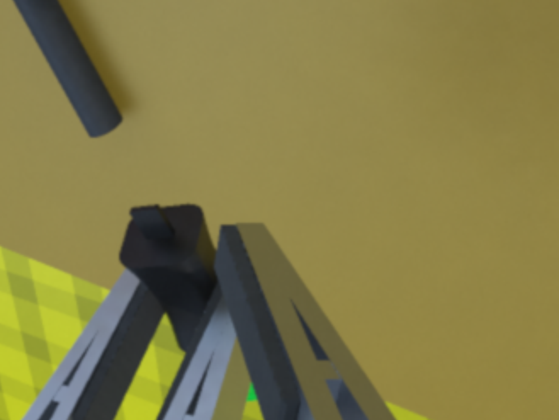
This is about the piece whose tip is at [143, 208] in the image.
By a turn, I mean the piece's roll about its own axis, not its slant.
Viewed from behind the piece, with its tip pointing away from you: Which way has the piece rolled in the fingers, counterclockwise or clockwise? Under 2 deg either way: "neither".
Clockwise

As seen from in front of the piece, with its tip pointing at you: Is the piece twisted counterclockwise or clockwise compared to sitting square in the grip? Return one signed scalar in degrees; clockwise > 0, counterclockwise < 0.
-13.0
